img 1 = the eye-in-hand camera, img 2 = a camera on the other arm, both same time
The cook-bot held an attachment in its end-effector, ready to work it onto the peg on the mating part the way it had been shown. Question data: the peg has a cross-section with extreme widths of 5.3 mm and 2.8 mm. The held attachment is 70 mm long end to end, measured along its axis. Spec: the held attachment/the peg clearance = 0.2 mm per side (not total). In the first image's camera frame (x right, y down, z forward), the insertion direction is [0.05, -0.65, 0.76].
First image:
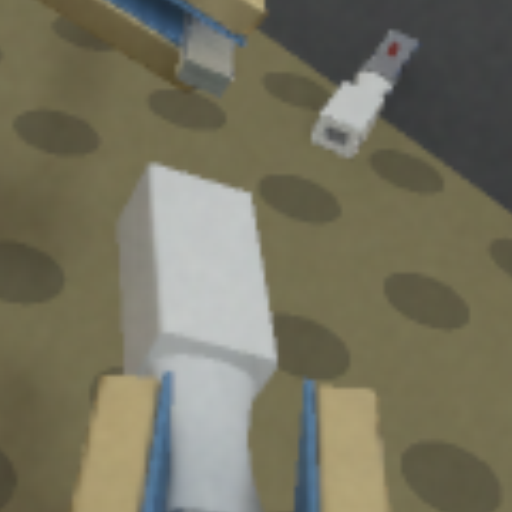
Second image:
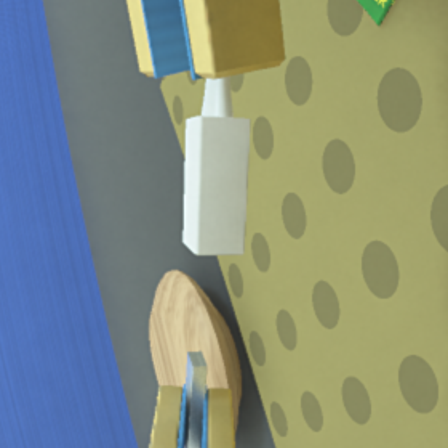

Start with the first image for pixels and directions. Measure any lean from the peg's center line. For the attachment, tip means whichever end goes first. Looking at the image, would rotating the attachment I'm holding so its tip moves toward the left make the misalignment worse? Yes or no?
Yes
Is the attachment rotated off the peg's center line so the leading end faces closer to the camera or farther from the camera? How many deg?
Closer, 3°
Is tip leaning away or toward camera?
toward
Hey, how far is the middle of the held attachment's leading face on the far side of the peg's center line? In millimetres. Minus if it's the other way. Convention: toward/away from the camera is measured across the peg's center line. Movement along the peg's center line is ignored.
1
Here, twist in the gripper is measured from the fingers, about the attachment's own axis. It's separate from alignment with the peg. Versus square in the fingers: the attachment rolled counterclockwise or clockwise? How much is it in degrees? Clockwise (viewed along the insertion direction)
Clockwise, 24°
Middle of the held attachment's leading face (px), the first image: (184,207)
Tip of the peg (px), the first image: (203,78)
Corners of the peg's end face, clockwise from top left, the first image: (186,58), (231,78), (220,97), (175,78)
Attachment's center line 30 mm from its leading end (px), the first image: (209,458)
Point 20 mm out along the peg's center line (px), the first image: (191,189)
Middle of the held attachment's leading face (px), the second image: (212,249)
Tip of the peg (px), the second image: (197,358)
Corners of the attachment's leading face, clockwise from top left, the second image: (182,243), (227,243), (245,255), (195,256)
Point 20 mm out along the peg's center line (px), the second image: (204,256)
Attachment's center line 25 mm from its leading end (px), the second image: (217,98)
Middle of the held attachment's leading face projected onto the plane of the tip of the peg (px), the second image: (203,358)
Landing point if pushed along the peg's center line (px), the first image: (198,86)
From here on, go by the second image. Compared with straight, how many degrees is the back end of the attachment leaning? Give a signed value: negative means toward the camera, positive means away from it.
+8°
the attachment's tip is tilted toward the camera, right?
yes
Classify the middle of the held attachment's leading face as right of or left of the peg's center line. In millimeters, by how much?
Right, 1 mm
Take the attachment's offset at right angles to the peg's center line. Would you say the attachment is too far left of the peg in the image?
No
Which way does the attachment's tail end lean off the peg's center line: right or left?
Left
